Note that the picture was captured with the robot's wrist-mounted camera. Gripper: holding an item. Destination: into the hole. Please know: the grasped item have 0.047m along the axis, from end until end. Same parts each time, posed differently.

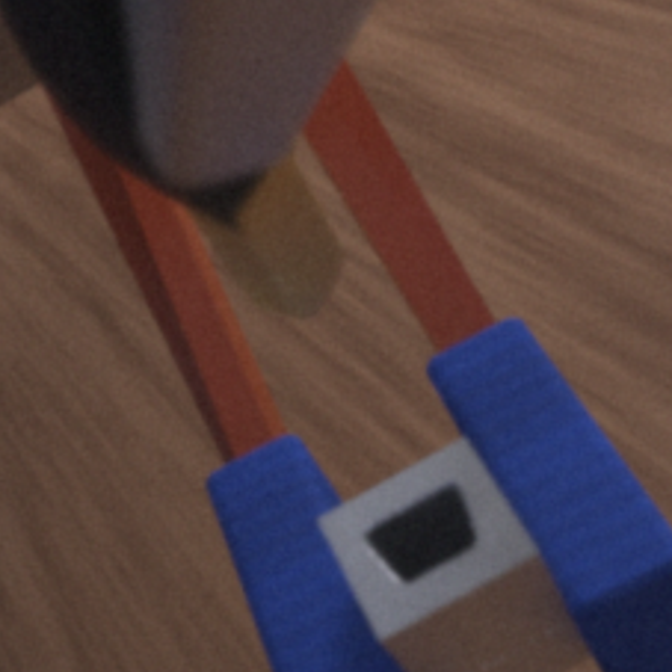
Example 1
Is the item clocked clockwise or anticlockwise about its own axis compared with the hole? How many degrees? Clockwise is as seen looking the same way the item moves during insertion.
anticlockwise, 30°
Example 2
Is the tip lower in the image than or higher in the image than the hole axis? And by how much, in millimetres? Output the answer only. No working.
higher, 11 mm
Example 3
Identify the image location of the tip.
(313, 293)
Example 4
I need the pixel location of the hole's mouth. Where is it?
(423, 535)

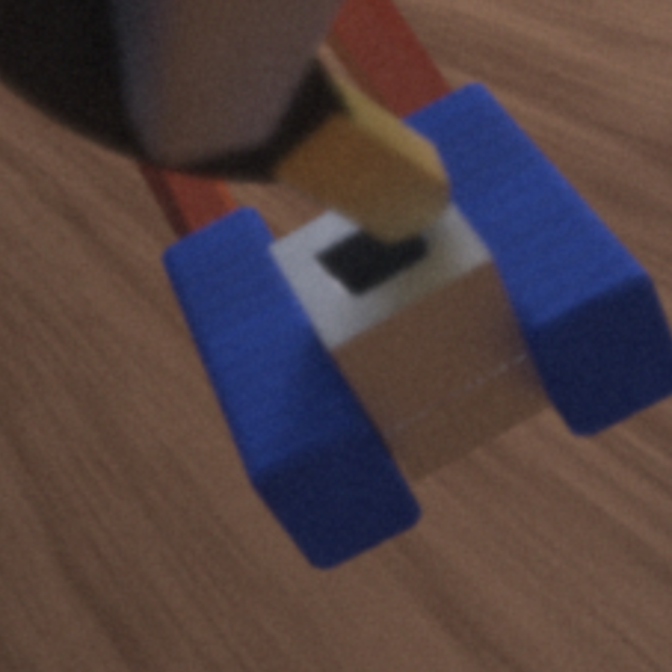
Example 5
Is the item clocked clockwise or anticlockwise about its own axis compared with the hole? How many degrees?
0°
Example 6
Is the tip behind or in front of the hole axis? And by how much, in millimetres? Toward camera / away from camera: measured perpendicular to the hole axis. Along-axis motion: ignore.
behind, 1 mm
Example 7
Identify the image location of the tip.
(426, 210)
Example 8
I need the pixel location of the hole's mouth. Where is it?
(375, 251)

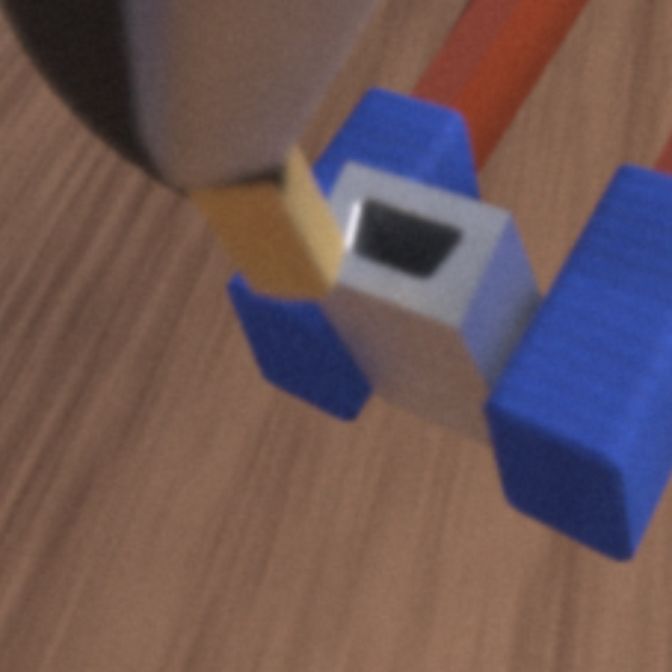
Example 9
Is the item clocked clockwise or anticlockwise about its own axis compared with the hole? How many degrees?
anticlockwise, 24°
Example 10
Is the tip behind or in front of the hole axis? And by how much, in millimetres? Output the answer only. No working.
in front, 1 mm
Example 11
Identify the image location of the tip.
(304, 286)
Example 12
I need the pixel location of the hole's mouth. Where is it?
(399, 239)

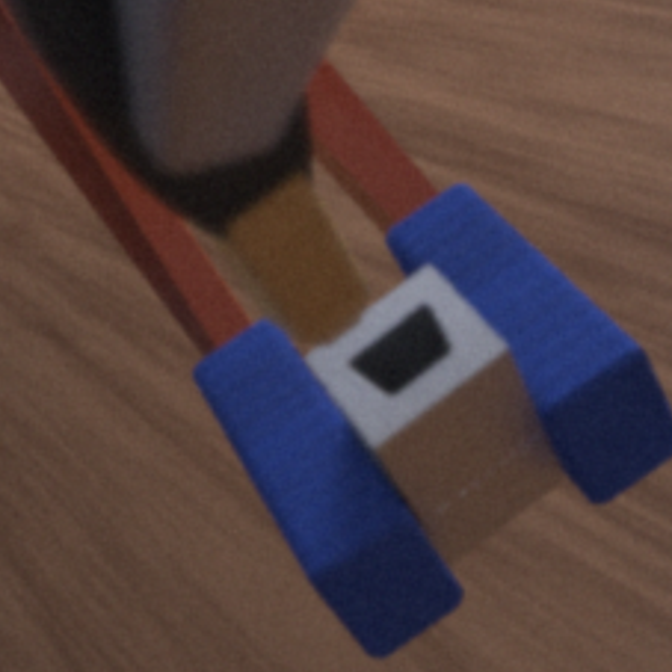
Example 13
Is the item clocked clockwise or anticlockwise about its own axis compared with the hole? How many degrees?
0°
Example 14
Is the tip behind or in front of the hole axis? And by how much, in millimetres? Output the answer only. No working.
in front, 3 mm
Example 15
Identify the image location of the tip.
(335, 323)
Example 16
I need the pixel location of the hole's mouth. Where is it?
(402, 352)

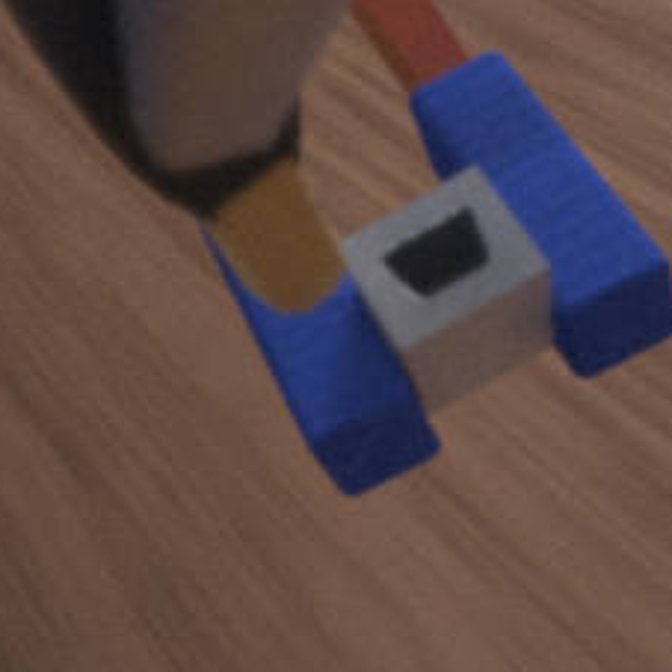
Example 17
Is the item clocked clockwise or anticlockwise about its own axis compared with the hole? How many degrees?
anticlockwise, 9°
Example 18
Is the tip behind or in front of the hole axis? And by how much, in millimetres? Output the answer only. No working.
in front, 2 mm
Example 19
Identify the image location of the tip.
(312, 291)
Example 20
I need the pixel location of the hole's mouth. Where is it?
(439, 255)

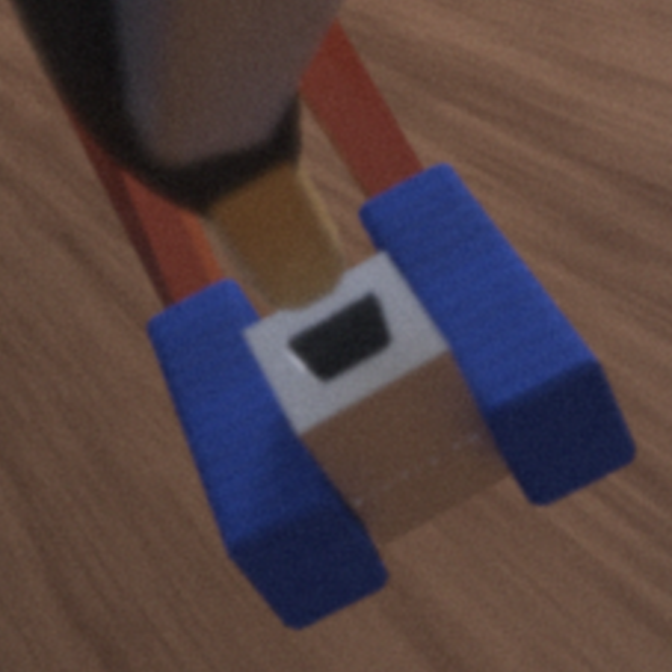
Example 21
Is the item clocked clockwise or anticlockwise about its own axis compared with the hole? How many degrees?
0°
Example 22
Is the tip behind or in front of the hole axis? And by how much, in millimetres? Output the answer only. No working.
0 mm
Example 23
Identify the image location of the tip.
(311, 289)
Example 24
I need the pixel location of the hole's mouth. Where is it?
(341, 339)

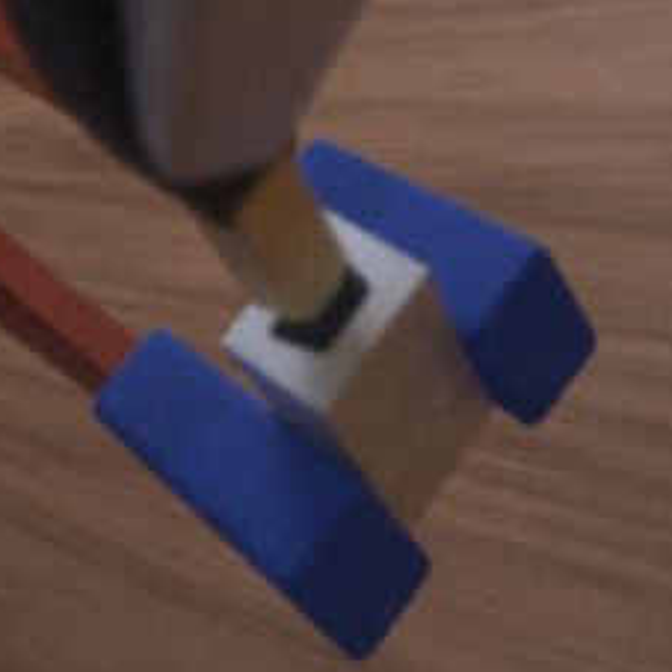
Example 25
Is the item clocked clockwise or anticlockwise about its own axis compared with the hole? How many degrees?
0°
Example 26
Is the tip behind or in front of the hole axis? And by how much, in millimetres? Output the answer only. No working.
0 mm
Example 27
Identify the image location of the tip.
(315, 296)
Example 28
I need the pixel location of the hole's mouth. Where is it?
(322, 305)

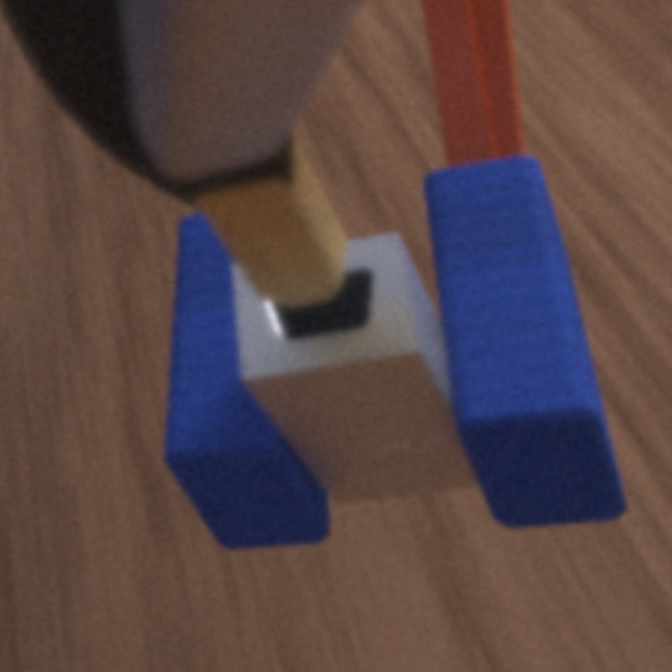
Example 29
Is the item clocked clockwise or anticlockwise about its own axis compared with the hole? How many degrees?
0°
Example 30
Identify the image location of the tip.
(310, 290)
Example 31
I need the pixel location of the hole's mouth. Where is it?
(320, 304)
